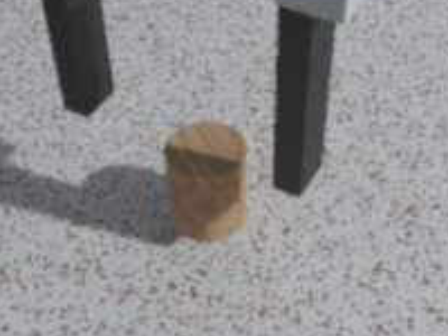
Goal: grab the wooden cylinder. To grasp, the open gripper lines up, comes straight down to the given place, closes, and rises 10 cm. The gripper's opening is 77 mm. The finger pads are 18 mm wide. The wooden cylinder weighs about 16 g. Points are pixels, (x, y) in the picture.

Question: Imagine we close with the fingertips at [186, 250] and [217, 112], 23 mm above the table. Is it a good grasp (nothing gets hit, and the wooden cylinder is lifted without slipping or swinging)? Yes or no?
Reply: Yes
